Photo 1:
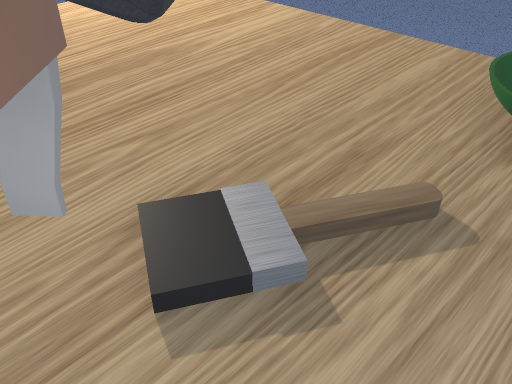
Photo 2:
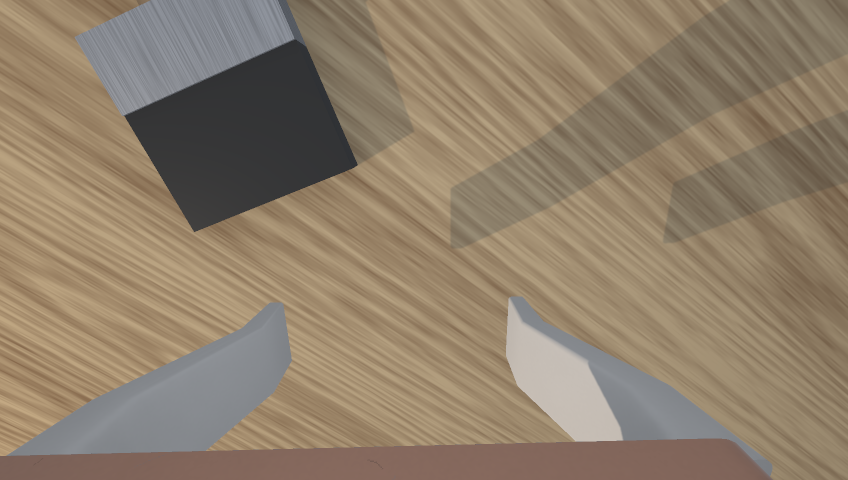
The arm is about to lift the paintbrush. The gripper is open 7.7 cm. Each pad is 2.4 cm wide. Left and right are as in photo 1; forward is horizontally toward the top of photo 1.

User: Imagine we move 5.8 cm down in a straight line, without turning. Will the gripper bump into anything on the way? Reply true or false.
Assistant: true
